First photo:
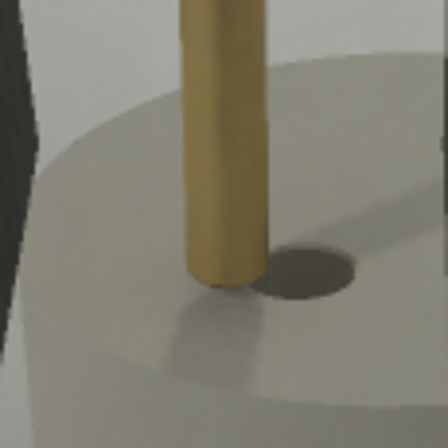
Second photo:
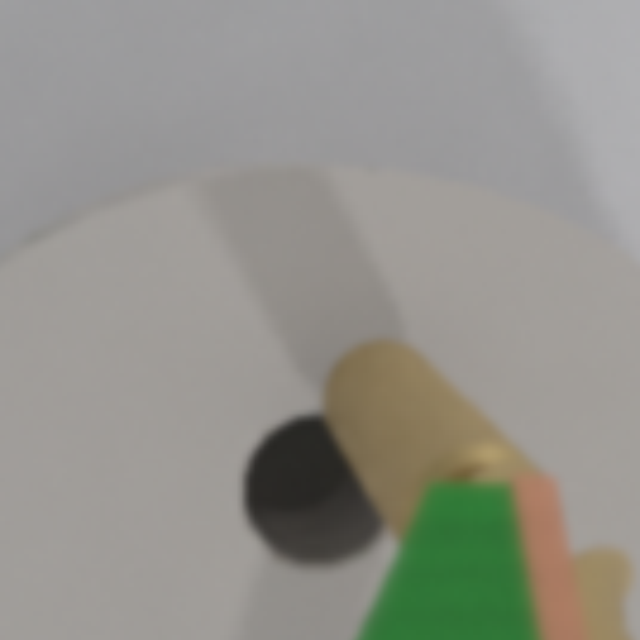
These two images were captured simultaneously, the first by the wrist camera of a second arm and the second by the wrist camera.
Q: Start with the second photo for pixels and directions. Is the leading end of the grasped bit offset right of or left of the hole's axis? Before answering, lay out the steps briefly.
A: Leading end at (380, 397), hole at (319, 490)
Gap along the axis ≈ 1.8 mm
Pushed straight in, it lands at (377, 394)
Its miss has a component of 55.0 px right
Scale that way ≈ 13.91 px/mm
Offset = 55.0 / 13.91 = 4.0 mm
Answer: right

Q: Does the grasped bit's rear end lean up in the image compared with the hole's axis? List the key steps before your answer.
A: Leading end at (380, 397)
20 mm back along its center line: (418, 446)
If it were straight, that would be at (422, 433)
The difference has a component of 13.0 px down in the image
At about 16.09 px/mm, that's 13.0 / 16.09 = 0.8 mm
Its rear end leans asin(0.8 / 20) = 2° that way, so its leading end points up in the image
Answer: no

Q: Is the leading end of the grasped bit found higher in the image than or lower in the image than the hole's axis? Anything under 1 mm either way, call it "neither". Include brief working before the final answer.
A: Leading end at (380, 397), hole at (319, 490)
Gap along the axis ≈ 1.8 mm
Pushed straight in, it lands at (377, 394)
Its miss has a component of 95.9 px up in the image
Scale that way ≈ 13.88 px/mm
Offset = 95.9 / 13.88 = 6.9 mm
Answer: higher

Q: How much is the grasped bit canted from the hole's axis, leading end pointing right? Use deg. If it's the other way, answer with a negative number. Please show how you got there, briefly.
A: Leading end at (380, 397)
20 mm back along its center line: (418, 446)
If it were straight, that would be at (422, 433)
The difference has a component of 3.0 px left
At about 16.11 px/mm, that's 3.0 / 16.11 = 0.2 mm
Its rear end leans asin(0.2 / 20) = 1° that way, so its leading end points right
Answer: 1
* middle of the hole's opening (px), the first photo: (301, 270)
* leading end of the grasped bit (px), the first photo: (228, 273)
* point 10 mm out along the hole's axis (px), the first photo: (297, 181)
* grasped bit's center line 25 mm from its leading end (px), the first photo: (223, 39)
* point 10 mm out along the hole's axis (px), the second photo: (334, 512)
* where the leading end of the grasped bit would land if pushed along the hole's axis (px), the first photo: (228, 289)
